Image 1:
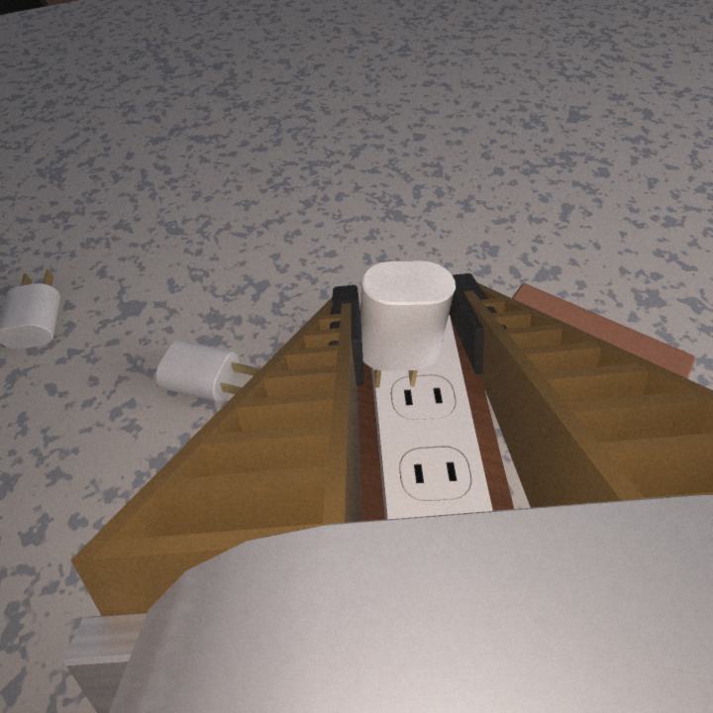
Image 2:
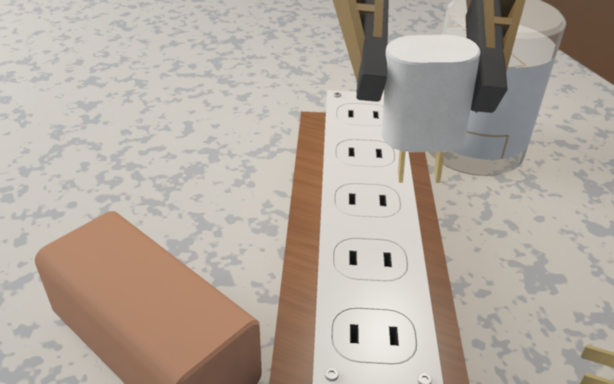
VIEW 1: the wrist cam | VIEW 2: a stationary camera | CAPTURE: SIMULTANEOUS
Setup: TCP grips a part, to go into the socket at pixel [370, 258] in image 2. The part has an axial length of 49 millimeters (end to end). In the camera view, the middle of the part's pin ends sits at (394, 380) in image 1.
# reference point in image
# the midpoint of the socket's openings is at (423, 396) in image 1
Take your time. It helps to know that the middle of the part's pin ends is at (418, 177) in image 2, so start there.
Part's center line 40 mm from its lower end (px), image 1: (405, 303)
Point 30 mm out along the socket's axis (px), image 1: (429, 355)
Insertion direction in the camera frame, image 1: [0.03, 0.59, 0.80]
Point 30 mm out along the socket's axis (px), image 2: (378, 195)
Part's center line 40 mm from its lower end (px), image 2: (429, 76)
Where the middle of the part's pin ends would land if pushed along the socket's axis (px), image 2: (407, 241)
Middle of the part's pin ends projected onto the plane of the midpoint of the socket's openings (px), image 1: (391, 420)
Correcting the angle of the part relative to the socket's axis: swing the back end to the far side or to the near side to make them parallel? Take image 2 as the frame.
Far side
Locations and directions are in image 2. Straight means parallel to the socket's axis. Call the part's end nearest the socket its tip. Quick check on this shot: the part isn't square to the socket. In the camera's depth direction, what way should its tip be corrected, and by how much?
Toward the camera, 2.9°
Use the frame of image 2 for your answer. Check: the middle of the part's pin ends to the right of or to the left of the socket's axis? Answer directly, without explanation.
Right
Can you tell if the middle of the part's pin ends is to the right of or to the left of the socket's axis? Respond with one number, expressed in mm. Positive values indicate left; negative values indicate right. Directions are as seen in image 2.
-12.6
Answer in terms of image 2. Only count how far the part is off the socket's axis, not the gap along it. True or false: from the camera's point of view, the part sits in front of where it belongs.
False
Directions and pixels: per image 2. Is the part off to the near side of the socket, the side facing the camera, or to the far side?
far
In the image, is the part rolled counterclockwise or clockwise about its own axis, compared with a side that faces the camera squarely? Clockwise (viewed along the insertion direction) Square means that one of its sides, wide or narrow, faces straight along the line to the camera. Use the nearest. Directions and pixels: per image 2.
Counterclockwise
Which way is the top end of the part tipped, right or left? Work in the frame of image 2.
It's tipped left.
